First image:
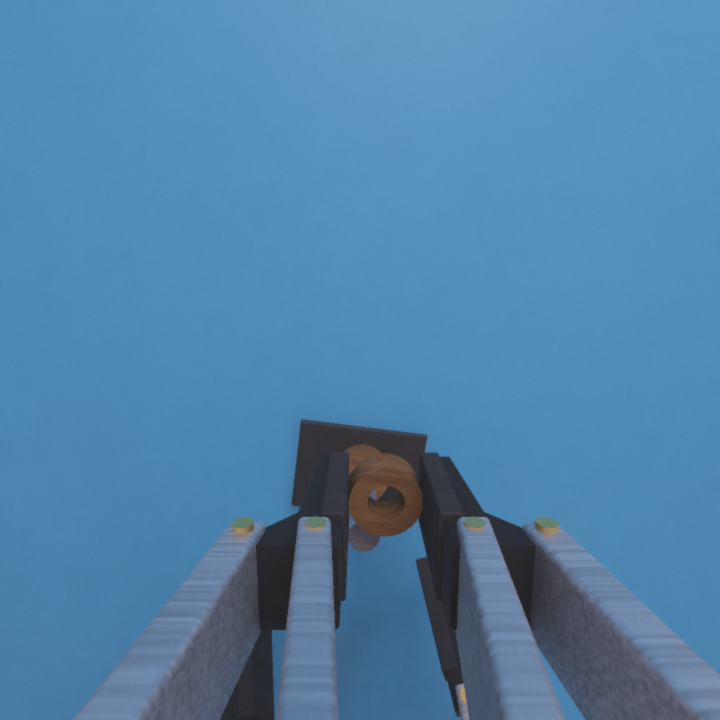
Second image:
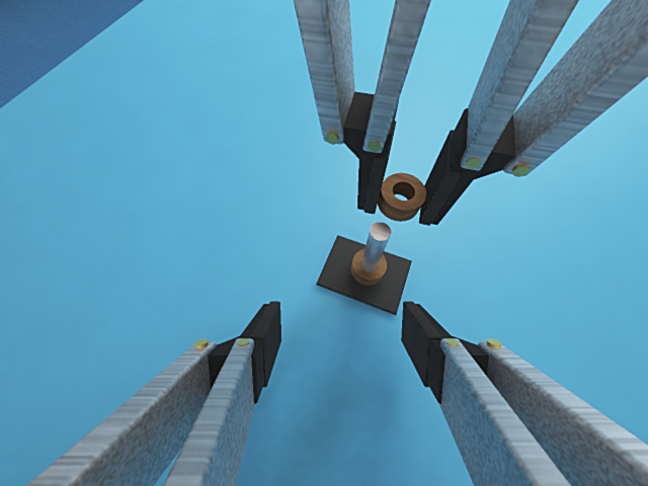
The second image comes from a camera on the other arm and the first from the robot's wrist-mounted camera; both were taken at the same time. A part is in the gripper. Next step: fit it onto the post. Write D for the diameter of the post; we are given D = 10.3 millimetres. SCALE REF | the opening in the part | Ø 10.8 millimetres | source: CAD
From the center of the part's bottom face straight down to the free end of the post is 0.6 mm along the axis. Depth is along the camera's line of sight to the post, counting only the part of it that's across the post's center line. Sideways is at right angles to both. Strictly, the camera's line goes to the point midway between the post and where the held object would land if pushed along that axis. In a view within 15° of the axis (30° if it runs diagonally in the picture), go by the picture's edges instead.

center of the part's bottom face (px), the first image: (382, 485)
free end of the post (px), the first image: (363, 536)
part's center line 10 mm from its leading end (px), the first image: (385, 501)
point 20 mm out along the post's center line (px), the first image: (364, 577)
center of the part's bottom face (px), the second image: (398, 203)
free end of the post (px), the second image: (380, 231)
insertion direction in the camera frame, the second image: [0.01, 0.43, 0.90]
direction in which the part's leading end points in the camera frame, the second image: [-0.01, 0.40, 0.91]
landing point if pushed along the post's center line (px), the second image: (397, 204)
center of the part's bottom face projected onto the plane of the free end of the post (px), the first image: (382, 484)

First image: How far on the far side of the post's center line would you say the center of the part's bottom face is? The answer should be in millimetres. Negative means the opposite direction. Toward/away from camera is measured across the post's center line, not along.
-17.3

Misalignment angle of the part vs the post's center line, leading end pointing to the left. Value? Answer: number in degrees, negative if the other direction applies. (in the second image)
+2

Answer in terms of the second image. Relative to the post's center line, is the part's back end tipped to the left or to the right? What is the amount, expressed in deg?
right, 2°
